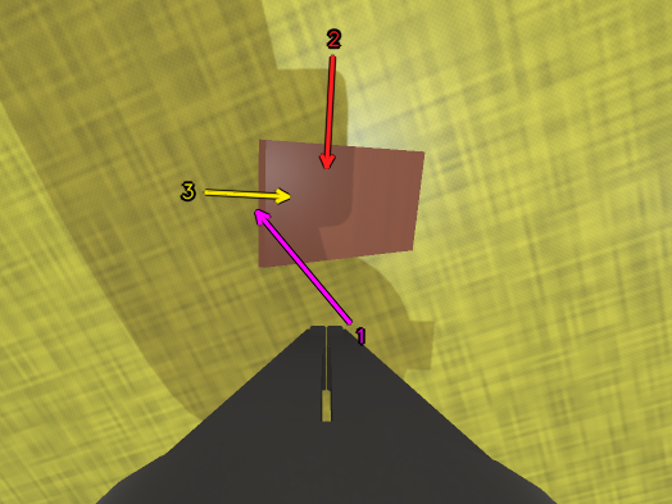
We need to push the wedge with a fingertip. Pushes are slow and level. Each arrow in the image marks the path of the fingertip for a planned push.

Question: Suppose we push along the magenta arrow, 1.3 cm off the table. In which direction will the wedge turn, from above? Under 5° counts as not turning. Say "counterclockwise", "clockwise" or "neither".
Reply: clockwise
